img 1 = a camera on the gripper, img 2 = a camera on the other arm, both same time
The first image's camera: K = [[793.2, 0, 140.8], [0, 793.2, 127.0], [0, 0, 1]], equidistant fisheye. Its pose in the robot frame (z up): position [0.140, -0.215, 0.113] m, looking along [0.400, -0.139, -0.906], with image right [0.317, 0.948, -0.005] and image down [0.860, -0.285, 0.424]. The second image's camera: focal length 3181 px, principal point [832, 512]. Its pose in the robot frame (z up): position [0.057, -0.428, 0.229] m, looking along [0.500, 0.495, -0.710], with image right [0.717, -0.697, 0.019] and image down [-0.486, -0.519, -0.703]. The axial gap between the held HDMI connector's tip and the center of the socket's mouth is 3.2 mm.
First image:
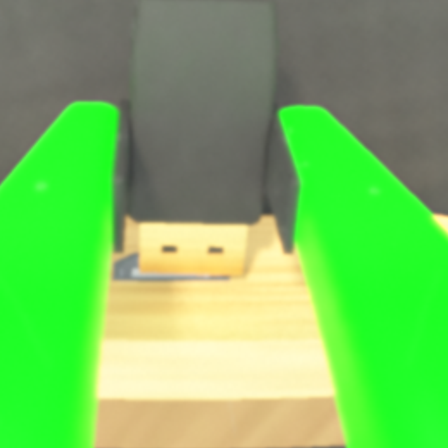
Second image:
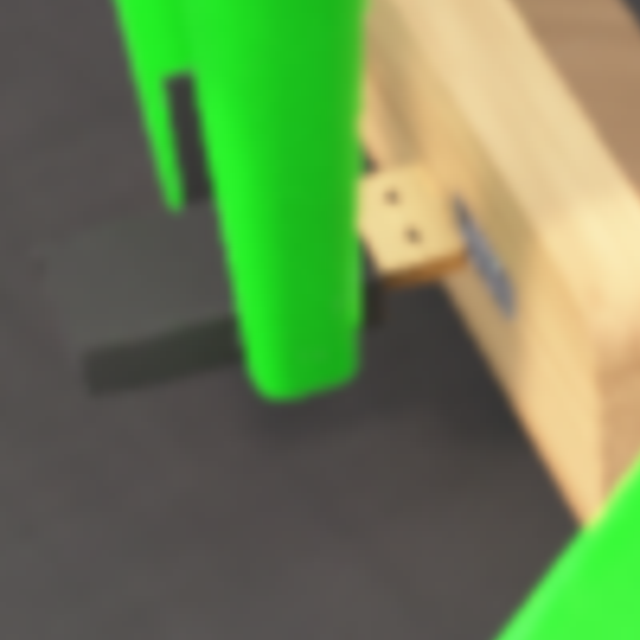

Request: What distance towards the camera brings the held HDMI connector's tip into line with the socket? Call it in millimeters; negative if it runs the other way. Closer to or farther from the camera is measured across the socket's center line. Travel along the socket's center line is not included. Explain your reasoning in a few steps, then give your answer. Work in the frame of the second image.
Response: The second image: leading end at [444, 222], socket at [485, 261]
The first image: leading end at [190, 265], socket at [170, 267]
Let g be the gap along the axis, d the offset away from the second image's camera, and s the offset downward in the second image
s ≈ -4.8 mm
In the second image it looks 2.9 mm out along the axis: 0.97 g + 0.23 d = 2.9
In the first image it looks 2.7 mm across the axis (right is positive): 0.72 d - 0.7 s = 2.7
Solving: g = 3.2 mm, d = -0.9 mm
Answer: -0.9

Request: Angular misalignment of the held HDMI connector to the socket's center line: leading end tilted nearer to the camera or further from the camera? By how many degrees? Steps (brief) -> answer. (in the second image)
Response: If it were straight, the held HDMI connector would be seen about 77° from end-on
It's seen about 77° from end-on
Its rear end leans 77 - 77 = 0°
Answer: 0°
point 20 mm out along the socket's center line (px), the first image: [175, 143]
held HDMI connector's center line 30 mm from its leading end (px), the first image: [202, 62]
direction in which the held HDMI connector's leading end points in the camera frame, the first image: [-0.02, 0.90, 0.43]
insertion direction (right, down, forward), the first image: [-0.01, 0.91, 0.42]
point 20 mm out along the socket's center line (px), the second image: [295, 314]
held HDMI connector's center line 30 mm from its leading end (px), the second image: [151, 299]
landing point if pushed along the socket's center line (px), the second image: [474, 214]
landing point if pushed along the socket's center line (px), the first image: [189, 284]

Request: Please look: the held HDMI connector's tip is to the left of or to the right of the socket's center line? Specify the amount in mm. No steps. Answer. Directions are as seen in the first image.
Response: right, 2.8 mm

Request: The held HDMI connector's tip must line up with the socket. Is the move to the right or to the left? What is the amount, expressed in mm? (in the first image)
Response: left, 2.8 mm
